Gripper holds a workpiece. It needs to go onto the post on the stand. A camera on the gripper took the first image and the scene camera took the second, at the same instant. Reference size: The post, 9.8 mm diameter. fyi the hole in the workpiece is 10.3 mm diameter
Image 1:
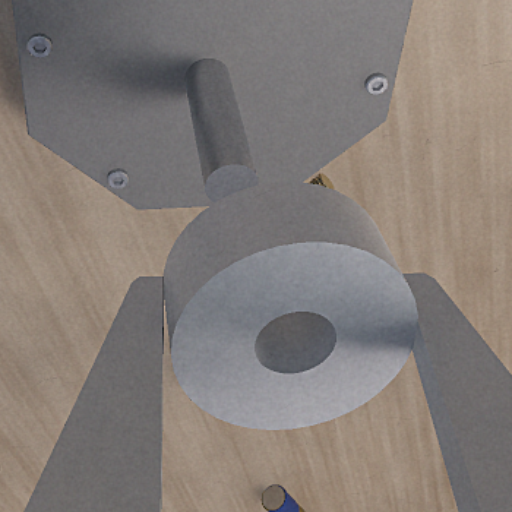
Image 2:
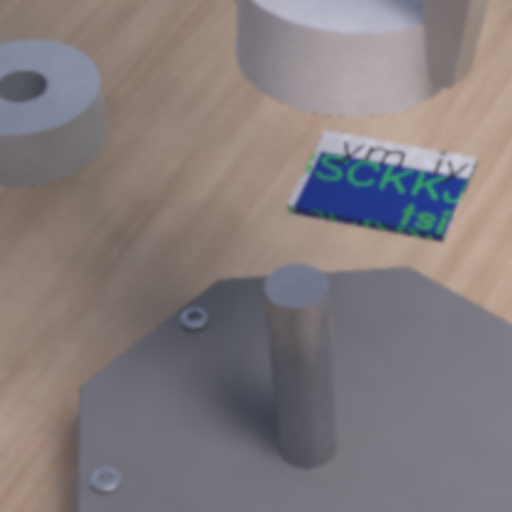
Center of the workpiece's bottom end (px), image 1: (274, 275)
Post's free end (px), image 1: (231, 185)
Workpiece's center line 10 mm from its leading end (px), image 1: (290, 325)
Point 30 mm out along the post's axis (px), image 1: (260, 312)
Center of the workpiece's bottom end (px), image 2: (344, 59)
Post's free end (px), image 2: (296, 285)
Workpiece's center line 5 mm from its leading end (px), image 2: (346, 28)
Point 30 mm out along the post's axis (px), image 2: (285, 129)
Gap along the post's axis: 35 mm
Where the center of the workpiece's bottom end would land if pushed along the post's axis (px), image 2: (352, 241)
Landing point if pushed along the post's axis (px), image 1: (236, 127)
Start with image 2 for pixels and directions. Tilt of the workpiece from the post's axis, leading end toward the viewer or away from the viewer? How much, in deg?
Toward, 6 deg
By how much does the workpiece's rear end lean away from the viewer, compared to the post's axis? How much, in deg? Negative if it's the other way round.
6
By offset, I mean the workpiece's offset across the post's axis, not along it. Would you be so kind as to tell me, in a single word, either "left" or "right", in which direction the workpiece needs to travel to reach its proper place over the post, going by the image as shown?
left
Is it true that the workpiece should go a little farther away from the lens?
No
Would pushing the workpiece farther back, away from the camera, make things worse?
Yes
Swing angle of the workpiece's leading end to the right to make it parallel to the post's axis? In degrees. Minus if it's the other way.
5
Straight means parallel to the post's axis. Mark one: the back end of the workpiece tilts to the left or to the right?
right
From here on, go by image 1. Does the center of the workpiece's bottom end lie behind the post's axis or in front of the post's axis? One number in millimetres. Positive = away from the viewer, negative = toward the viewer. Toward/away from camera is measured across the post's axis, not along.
-13
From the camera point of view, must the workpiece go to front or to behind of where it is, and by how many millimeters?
To behind, 13 mm
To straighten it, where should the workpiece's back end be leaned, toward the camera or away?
It should be leaned away from the camera.
